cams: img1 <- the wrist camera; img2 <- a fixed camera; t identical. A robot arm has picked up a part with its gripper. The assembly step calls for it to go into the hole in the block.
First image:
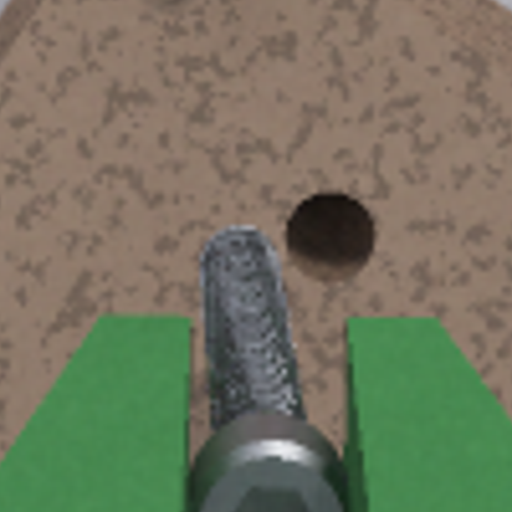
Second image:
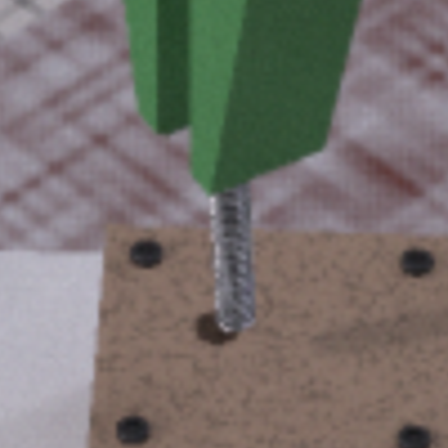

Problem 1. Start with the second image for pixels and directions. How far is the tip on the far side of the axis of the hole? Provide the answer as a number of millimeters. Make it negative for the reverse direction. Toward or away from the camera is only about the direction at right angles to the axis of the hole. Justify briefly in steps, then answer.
The second image: tip at (236, 318), hole at (217, 327)
The first image: tip at (239, 263), hole at (330, 237)
Let g be the gap along the axis, d the offset away from the second image's camera, and s the offset to the right in the second image
s ≈ 2.4 mm
In the second image it looks 1.1 mm out along the axis: 0.7 g + 0.72 d = 1.1
In the first image it looks -5.7 mm across the axis (right is positive): 0.76 d - 0.65 s = -5.7
Solving: g = 7.2 mm, d = -5.4 mm
=> -5.4
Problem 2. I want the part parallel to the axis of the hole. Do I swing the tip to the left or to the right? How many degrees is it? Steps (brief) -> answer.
Tip at (236, 318)
20 mm back along its center line: (230, 200)
If it were straight, that would be at (236, 200)
The difference has a component of 6.7 px to the left
At about 8.4 px/mm, that's 6.7 / 8.4 = 0.8 mm
Its back end leans asin(0.8 / 20) = 2° that way, so its tip points to the right
=> Left, 2 deg
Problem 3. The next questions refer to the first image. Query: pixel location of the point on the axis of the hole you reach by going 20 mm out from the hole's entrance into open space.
(348, 358)
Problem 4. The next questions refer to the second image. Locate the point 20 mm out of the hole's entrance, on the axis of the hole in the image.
(216, 212)
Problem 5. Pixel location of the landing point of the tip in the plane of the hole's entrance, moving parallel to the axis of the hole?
(236, 359)
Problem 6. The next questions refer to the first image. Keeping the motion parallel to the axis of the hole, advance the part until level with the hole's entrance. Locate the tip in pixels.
(238, 224)
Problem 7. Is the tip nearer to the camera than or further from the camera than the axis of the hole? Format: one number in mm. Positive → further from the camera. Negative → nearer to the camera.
-1.4
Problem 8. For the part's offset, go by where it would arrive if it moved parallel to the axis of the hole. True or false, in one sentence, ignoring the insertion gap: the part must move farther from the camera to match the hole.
True, it must move farther from the camera.
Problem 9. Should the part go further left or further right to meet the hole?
right
